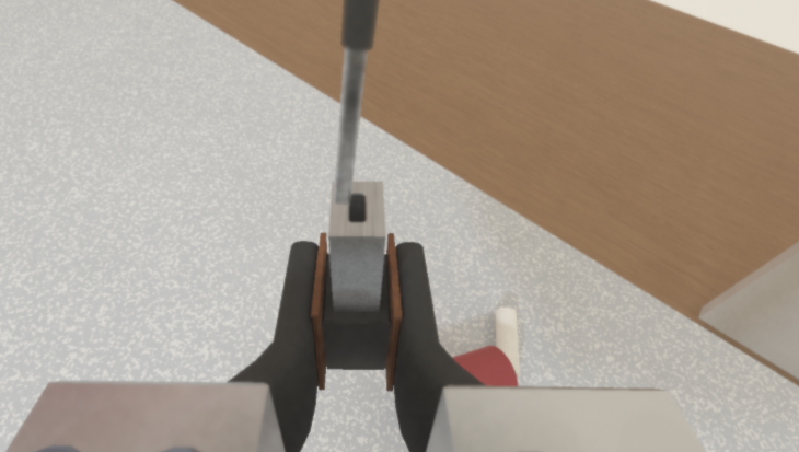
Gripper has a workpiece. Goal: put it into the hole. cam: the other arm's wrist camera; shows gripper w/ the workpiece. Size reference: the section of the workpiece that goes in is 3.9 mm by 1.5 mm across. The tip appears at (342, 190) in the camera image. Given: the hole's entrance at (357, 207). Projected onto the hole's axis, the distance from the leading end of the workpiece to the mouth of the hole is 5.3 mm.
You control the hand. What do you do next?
Swing the workpiece's rear end 5 deg to the left and 3 deg nearer to the camera, pivoting on its tip. Shift the workpiece 1.5 mm to the right and 3.0 mm further from the camera. Then guide it straight in.
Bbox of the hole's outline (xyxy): [348, 193, 366, 222]
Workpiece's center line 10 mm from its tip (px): (352, 85)
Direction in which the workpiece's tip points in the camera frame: [-0.09, 0.67, 0.74]
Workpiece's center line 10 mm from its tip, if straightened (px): (339, 88)
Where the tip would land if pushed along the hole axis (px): (343, 228)
